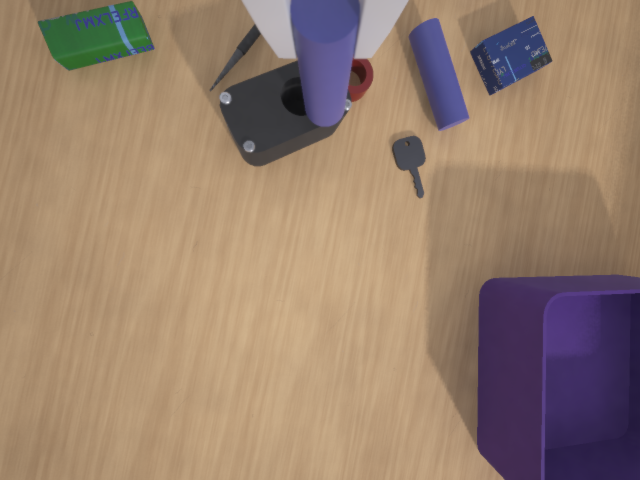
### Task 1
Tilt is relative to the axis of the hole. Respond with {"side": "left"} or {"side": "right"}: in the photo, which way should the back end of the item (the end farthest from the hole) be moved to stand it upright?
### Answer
{"side": "right"}
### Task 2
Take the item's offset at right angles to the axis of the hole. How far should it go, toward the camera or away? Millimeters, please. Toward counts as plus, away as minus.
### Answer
-4.3 mm
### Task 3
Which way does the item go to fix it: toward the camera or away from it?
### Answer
Away from the camera, 4.3 mm.
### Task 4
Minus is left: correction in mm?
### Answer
-15.4 mm
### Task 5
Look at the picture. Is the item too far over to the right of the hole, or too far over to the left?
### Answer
right
